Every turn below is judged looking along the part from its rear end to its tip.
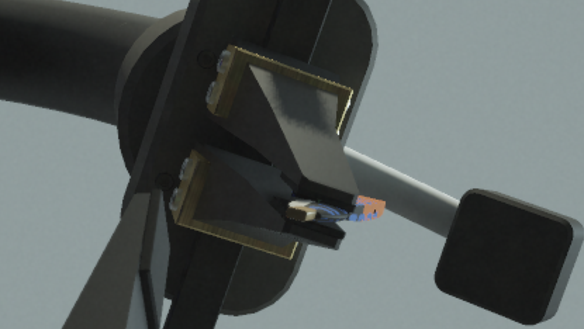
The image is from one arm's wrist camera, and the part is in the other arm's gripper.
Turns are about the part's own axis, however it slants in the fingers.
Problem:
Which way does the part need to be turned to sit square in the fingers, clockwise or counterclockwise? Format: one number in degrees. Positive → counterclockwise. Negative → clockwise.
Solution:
8
